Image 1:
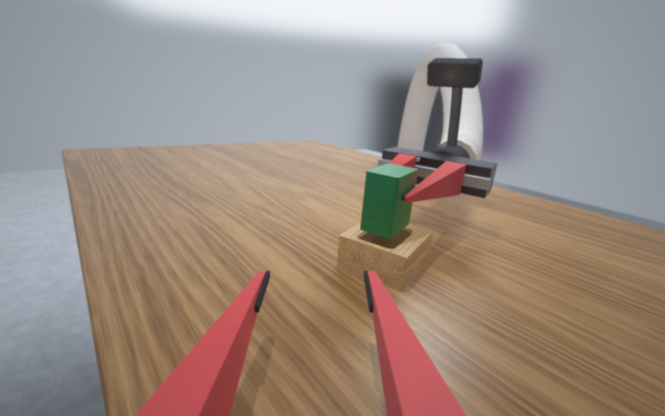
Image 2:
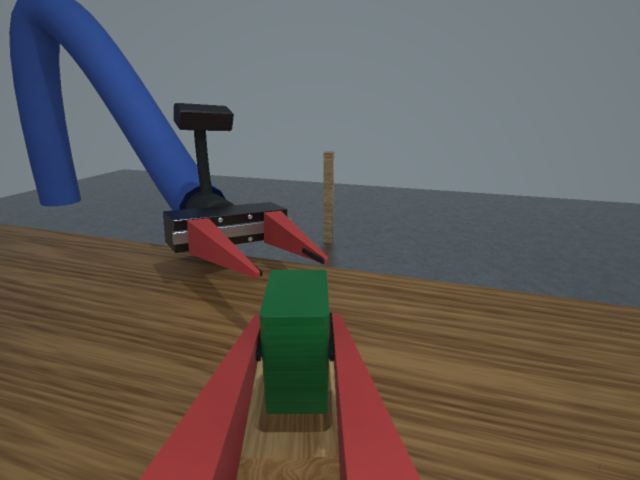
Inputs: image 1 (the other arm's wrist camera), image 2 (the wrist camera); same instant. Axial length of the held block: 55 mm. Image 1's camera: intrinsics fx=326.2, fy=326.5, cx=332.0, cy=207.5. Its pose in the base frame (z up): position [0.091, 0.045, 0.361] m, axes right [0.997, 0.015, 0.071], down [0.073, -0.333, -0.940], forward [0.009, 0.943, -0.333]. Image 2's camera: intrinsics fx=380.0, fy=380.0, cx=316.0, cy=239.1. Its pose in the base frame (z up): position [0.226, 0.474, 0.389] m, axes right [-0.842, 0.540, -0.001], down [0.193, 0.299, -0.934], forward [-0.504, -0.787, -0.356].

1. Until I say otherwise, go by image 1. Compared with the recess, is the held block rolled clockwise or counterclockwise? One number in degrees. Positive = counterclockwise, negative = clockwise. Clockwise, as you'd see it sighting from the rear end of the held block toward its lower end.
0

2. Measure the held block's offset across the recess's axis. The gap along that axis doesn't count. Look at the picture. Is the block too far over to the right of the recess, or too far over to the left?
left

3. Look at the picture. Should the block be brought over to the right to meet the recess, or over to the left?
right
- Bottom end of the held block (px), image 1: (385,226)
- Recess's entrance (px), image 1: (386,234)
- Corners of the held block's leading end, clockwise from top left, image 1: (358,229), (381,215), (409,223), (389,239)
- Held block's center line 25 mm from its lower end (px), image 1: (388,201)
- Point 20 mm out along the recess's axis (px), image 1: (388,214)
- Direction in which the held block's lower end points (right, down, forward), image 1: [-0.07, 0.94, 0.34]
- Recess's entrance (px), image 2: (295,390)
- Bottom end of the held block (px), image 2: (298,379)
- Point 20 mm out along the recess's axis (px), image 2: (294,360)
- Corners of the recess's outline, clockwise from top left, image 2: (269,359), (326,359), (328,429), (256,429)
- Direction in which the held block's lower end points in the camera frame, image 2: [0.00, 0.94, 0.35]
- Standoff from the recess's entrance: 7 mm
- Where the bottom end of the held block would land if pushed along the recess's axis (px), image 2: (299,390)
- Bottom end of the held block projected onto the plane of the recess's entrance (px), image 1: (384,233)

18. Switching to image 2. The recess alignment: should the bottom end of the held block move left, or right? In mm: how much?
2 mm left

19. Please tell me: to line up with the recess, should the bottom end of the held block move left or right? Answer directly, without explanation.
Left
